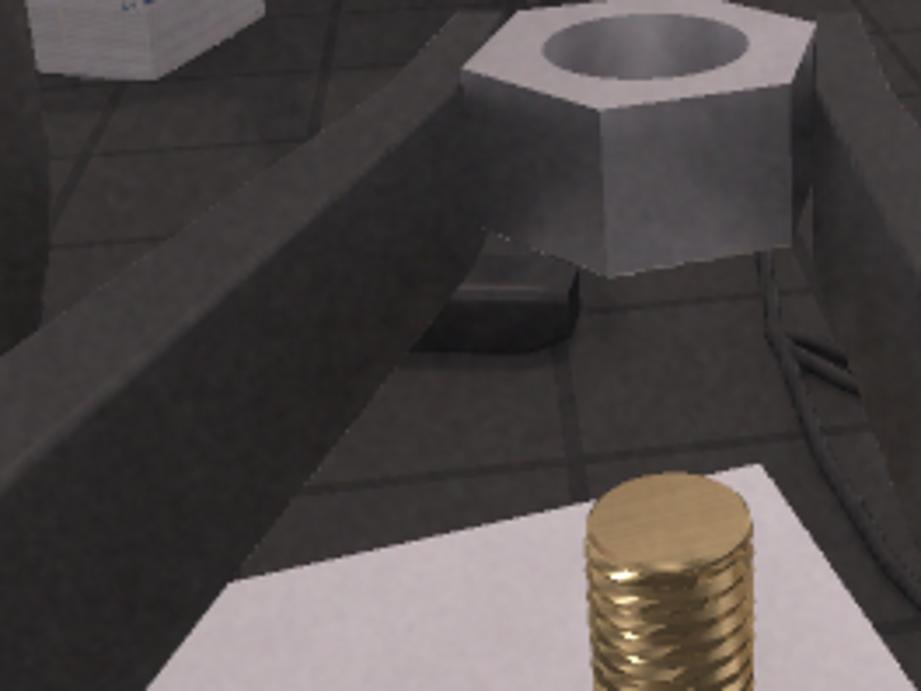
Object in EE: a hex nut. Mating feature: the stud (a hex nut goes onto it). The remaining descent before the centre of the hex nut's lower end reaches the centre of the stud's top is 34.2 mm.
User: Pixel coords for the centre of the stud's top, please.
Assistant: (668,516)
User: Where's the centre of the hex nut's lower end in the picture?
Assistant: (651,200)
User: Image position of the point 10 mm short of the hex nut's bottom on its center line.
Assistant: (647,87)
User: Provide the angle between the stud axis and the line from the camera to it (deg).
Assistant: 56°
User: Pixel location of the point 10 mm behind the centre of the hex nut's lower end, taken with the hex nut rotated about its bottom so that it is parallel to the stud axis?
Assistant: (647,87)
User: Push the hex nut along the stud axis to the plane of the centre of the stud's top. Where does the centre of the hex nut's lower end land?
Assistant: (664,548)
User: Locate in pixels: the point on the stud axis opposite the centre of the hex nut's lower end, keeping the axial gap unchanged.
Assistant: (656,176)
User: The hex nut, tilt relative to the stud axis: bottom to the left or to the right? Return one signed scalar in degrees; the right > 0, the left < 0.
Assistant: 0
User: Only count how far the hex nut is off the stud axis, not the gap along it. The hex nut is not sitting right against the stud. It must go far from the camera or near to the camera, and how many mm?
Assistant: Far from the camera, by 4.9 mm.
